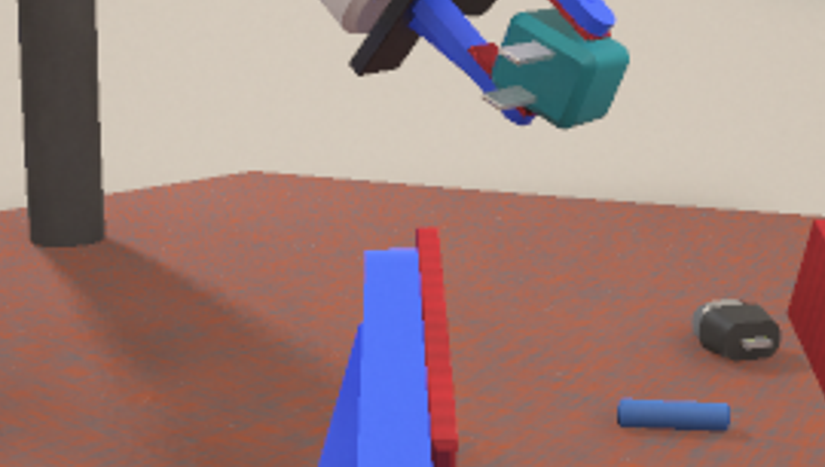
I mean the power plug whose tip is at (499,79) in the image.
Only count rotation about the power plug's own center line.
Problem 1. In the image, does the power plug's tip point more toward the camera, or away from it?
Toward

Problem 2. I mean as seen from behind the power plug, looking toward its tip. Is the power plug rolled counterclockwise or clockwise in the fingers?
Clockwise

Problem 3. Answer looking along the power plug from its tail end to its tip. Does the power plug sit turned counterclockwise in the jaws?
No
